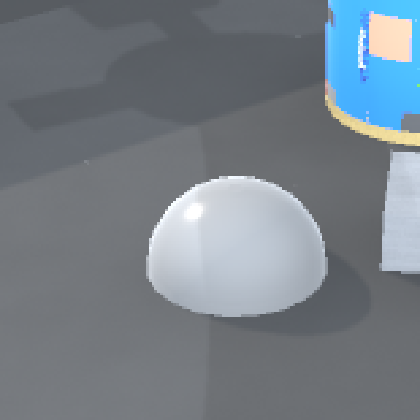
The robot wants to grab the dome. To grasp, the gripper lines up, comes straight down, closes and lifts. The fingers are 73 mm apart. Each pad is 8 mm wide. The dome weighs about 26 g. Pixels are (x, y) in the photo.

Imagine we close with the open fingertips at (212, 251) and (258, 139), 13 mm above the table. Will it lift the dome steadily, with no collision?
No.
